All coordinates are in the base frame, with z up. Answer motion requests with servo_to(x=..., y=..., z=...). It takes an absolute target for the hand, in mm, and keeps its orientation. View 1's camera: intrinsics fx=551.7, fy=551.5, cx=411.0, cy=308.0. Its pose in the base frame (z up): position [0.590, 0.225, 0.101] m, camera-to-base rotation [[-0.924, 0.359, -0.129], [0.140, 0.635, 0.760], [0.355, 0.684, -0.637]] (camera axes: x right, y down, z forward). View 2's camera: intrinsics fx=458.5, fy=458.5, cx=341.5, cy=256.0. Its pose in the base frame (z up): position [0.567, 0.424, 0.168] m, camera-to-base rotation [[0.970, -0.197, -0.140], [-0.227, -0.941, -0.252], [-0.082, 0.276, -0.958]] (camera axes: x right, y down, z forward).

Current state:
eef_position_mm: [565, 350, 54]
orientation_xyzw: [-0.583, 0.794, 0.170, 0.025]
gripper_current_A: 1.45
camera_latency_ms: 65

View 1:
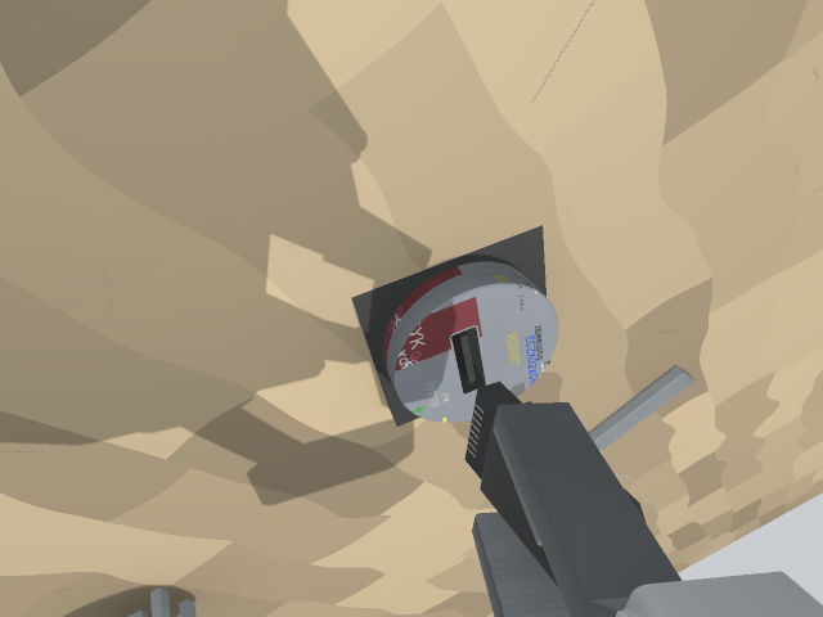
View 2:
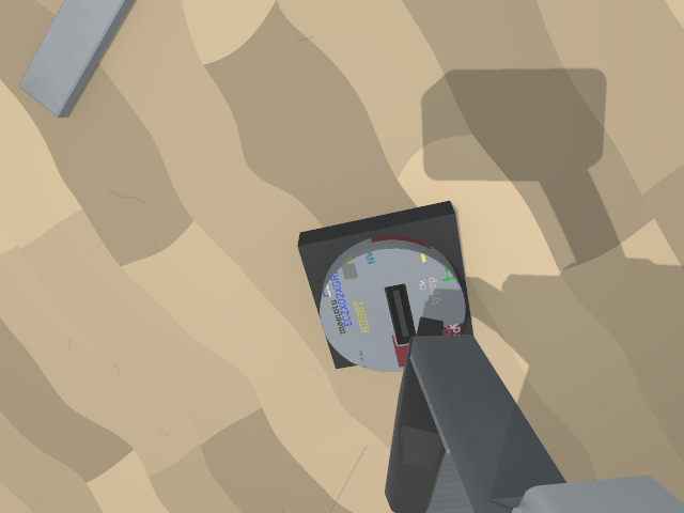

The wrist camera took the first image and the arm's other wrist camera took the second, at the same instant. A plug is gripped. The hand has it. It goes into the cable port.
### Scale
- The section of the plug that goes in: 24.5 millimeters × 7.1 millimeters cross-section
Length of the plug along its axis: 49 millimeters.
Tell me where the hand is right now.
[565, 350, 54]
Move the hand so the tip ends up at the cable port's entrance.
servo_to(x=559, y=354, z=33)
